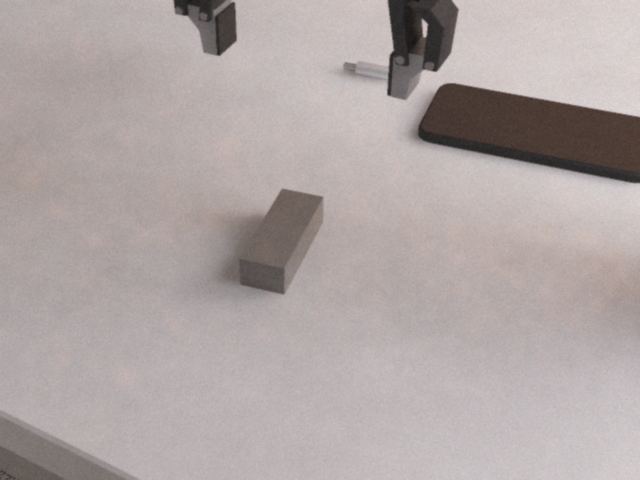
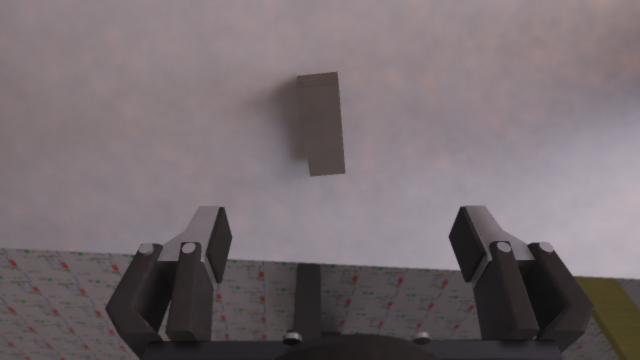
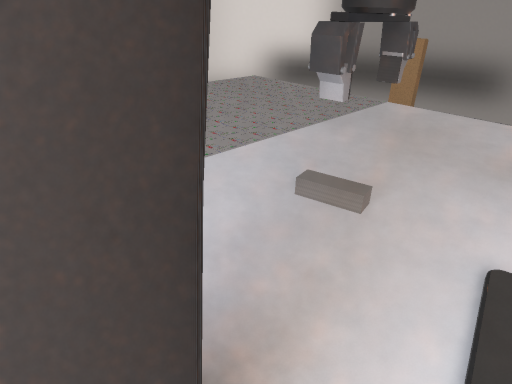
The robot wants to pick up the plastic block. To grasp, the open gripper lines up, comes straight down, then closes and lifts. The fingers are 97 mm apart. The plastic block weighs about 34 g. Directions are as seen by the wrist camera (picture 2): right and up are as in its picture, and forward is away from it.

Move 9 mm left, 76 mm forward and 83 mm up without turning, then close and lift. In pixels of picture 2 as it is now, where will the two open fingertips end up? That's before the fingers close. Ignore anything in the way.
(246, 80) and (394, 80)

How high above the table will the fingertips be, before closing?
3 mm

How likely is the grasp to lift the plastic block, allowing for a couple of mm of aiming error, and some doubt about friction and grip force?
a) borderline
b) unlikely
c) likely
c

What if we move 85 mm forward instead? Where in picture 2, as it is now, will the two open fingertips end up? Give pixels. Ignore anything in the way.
(262, 206) and (404, 206)
